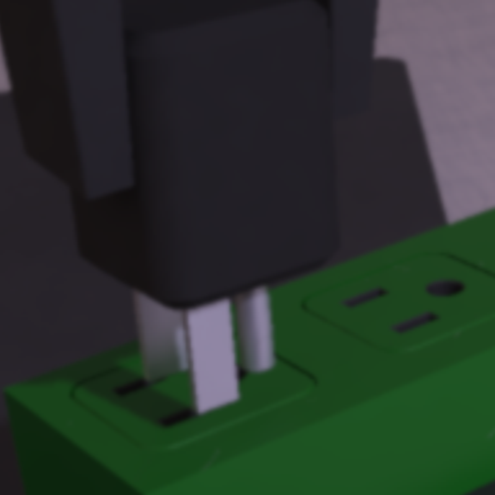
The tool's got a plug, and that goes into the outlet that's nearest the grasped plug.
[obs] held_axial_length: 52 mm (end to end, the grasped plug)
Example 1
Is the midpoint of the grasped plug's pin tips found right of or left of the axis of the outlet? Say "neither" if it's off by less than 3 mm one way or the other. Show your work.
Tip at (222, 379), outlet at (192, 387)
Gap along the axis ≈ 4.7 mm
Pushed straight in, it lands at (226, 409)
Its miss has a component of 30.6 px right
Scale that way ≈ 7.1 px/mm
Offset = 30.6 / 7.1 = 4.3 mm
Answer: Right

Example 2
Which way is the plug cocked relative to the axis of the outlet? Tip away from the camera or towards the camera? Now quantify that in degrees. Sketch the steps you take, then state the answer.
Tip at (222, 379)
30 mm back along its center line: (201, 171)
If it were straight, that would be at (194, 173)
The difference has a component of 1.5 px away from the camera
At about 2.72 px/mm, that's 1.5 / 2.72 = 0.6 mm
Its top leans asin(0.6 / 30) = 1° that way, so its tip points towards the camera
Answer: Towards, 1 degree

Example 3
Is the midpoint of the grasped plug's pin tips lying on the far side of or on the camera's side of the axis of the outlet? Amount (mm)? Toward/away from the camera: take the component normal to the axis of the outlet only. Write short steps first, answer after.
Tip at (222, 379), outlet at (192, 387)
Gap along the axis ≈ 4.7 mm
Pushed straight in, it lands at (226, 409)
Its miss has a component of 26.5 px towards the camera
Scale that way ≈ 3.28 px/mm
Offset = 26.5 / 3.28 = 8.1 mm
Answer: Camera's side, 8.1 mm

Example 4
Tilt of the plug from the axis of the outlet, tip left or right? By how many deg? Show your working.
Tip at (222, 379)
30 mm back along its center line: (201, 171)
If it were straight, that would be at (194, 173)
The difference has a component of 6.8 px right
At about 7.77 px/mm, that's 6.8 / 7.77 = 0.9 mm
Its top leans asin(0.9 / 30) = 2° that way, so its tip points left
Answer: Left, 2 degrees
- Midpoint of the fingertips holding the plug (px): (202, 136)
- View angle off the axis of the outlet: 63 degrees
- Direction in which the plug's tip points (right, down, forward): [0.05, 0.87, 0.50]
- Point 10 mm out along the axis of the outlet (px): (183, 324)
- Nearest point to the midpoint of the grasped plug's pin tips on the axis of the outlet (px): (188, 357)
